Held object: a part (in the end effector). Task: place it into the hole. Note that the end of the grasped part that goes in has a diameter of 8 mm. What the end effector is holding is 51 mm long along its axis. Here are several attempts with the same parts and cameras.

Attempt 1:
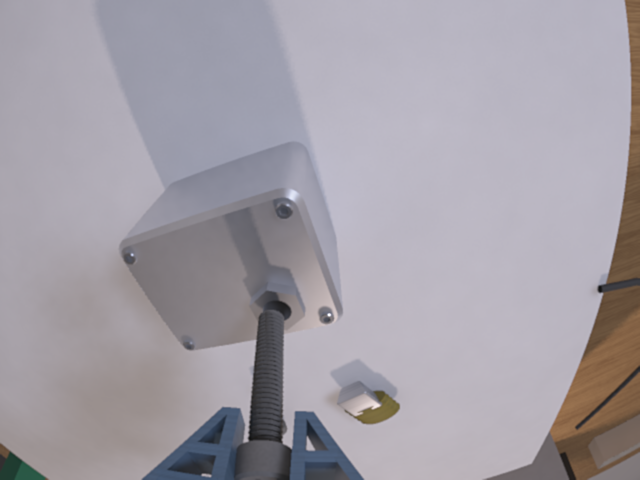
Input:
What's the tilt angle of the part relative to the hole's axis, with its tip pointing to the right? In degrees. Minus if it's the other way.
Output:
-3
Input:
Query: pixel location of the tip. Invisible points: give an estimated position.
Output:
(271, 318)

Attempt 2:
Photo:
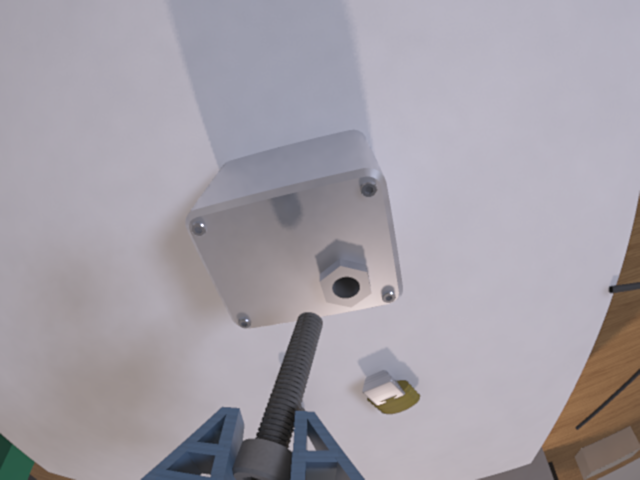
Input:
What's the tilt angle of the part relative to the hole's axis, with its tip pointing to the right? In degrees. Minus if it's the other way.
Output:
11
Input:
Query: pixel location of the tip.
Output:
(310, 320)

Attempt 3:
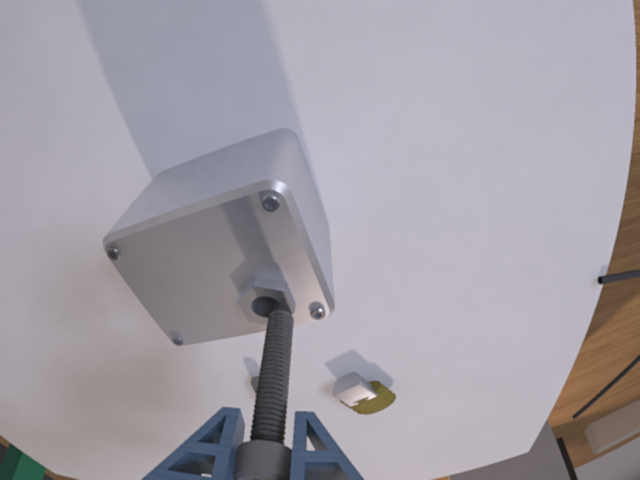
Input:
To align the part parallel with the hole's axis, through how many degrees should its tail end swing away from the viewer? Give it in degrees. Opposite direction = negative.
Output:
3
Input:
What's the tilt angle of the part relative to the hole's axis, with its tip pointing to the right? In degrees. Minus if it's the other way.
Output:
1
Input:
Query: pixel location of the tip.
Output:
(281, 319)

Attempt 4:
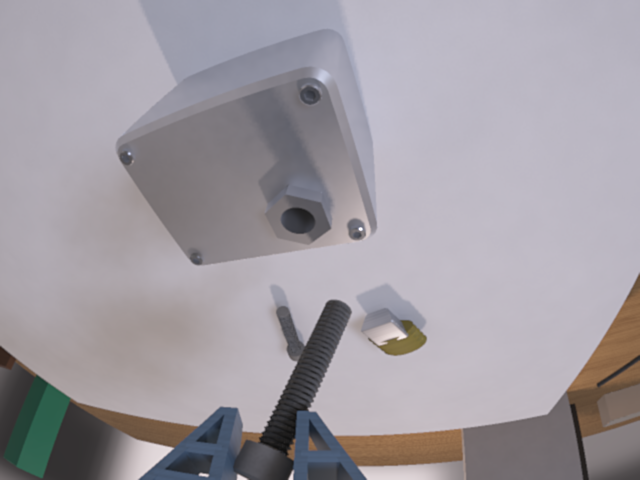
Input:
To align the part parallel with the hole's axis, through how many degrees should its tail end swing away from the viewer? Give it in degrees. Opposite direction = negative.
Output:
-2
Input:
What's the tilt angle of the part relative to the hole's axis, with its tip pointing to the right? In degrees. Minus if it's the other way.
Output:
16
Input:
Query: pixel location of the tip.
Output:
(339, 307)

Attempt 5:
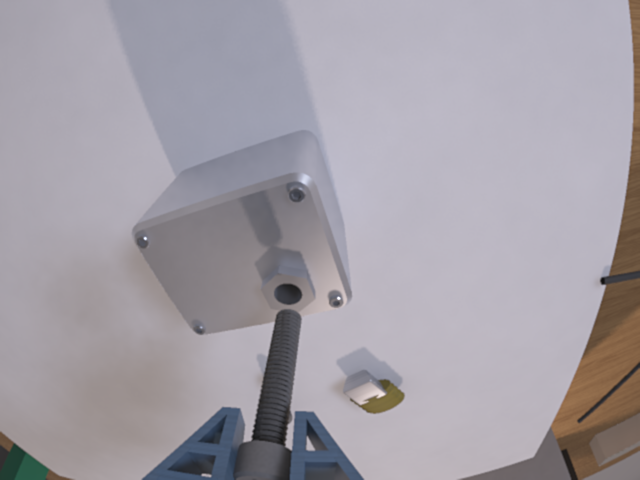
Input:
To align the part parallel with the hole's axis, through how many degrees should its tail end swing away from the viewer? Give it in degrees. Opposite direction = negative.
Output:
0
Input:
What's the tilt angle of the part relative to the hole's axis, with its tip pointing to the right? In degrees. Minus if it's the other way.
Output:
3
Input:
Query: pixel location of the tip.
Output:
(289, 317)
